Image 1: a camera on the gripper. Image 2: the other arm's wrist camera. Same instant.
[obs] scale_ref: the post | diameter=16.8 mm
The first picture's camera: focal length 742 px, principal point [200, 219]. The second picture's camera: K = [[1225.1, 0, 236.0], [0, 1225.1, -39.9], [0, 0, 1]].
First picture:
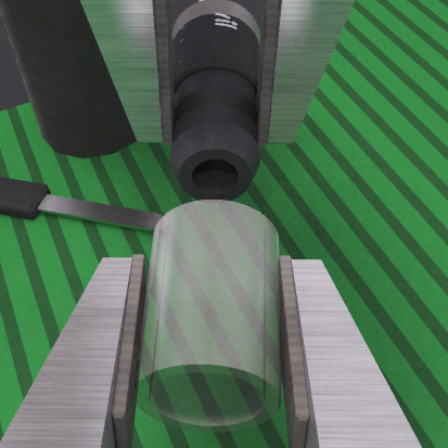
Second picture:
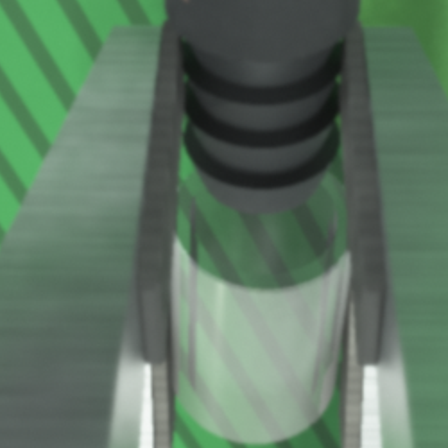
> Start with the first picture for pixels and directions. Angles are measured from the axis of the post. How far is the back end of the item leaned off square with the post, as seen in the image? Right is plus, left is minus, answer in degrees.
-2°
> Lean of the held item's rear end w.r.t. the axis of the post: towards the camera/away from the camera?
away
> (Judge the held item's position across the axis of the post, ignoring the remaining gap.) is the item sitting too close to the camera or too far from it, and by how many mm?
too far from the camera, 4.8 mm
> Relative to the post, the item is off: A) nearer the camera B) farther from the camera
B
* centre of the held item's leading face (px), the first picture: [216, 239]
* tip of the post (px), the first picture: [215, 177]
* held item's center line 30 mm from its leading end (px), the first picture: [207, 398]
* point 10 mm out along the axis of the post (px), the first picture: [214, 216]
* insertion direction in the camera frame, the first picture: [0.02, -0.70, 0.71]
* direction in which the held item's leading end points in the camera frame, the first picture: [0.06, -0.76, 0.64]
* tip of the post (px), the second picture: [261, 171]
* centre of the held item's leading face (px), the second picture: [263, 214]
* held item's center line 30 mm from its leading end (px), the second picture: [253, 365]
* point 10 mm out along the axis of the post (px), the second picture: [261, 237]
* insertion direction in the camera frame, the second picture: [-0.01, -0.84, -0.54]
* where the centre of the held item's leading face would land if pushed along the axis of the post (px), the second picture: [264, 142]
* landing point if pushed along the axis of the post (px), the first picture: [216, 196]
